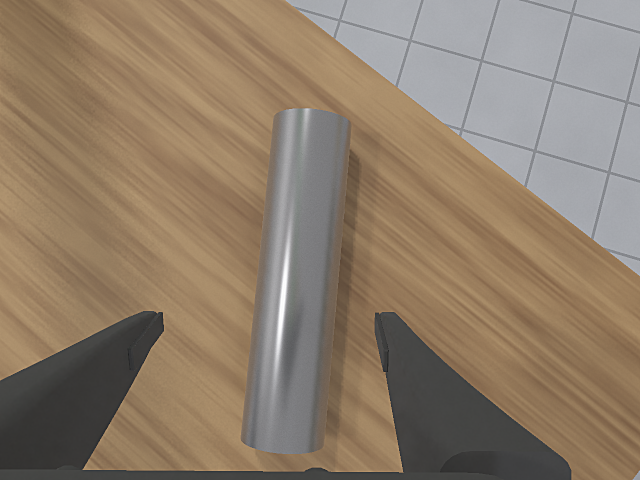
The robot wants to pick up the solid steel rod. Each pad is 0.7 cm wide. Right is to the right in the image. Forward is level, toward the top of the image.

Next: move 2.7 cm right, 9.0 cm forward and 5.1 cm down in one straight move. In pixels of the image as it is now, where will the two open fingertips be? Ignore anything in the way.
(269, 106) and (423, 106)

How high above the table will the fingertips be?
5.8 cm

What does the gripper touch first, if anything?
Nothing

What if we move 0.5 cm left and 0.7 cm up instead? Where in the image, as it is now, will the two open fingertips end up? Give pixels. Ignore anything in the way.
(140, 322) and (360, 323)

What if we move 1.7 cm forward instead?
(165, 267) and (373, 267)

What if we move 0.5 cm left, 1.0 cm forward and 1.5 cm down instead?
(163, 290) and (355, 291)

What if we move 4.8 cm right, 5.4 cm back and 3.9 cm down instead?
(317, 458) and (494, 460)

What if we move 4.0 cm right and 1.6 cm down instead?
(292, 318) and (485, 319)

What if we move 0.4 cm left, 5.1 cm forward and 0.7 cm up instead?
(149, 159) and (361, 159)

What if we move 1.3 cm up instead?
(149, 323) and (378, 324)

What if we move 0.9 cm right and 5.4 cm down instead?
(224, 314) and (382, 314)
